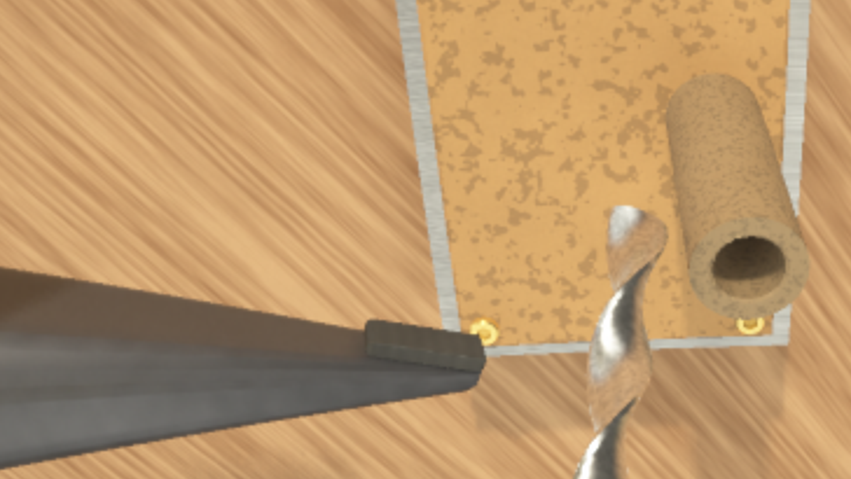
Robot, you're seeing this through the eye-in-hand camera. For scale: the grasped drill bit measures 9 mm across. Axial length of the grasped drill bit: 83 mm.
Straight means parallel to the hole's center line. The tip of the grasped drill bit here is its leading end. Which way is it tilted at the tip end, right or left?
right
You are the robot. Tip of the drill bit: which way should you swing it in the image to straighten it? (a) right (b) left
b
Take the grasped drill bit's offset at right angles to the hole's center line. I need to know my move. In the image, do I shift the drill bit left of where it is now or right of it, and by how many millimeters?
Right of it, 15.0 mm
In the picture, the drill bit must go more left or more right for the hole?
More right
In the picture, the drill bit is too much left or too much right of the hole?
Too much left
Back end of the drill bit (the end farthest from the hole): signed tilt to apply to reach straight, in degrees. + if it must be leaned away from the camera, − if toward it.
-19°
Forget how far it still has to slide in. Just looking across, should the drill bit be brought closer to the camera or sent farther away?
farther away
